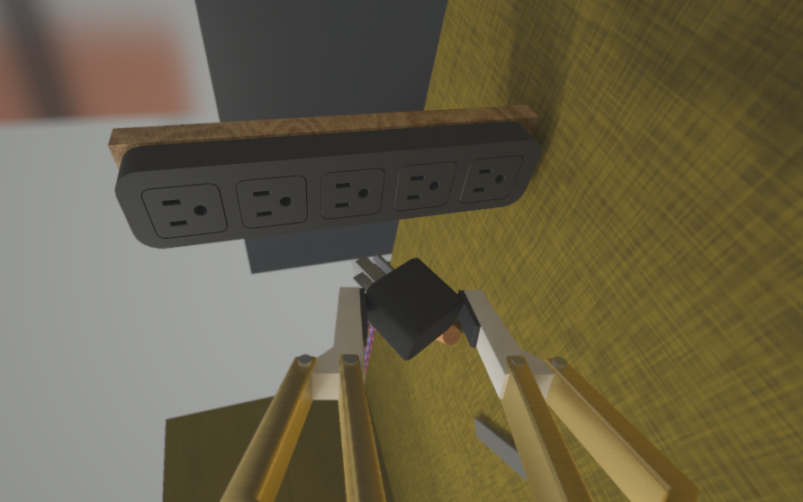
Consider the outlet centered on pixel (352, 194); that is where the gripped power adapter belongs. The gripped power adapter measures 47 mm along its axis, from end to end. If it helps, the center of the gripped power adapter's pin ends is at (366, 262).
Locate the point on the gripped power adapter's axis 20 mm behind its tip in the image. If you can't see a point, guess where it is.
(394, 290)
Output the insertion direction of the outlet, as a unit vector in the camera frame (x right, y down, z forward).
[-0.27, -0.71, 0.65]
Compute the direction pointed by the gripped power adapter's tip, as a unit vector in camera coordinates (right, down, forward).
[-0.65, -0.63, 0.43]
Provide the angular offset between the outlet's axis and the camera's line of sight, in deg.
41
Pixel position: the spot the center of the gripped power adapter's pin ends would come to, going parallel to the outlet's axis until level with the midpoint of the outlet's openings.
(350, 216)
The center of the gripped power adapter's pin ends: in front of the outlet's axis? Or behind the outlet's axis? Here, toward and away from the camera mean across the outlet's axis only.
behind
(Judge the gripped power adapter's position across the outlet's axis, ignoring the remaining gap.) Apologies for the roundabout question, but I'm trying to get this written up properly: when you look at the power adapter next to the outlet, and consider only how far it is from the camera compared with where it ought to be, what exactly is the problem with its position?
It's too far from the camera
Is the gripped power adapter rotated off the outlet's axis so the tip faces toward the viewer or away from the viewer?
toward
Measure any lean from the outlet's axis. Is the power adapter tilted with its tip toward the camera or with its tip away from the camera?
It's tilted 13° with its tip toward the camera.
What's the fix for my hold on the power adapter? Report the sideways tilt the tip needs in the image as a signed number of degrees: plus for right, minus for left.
23°
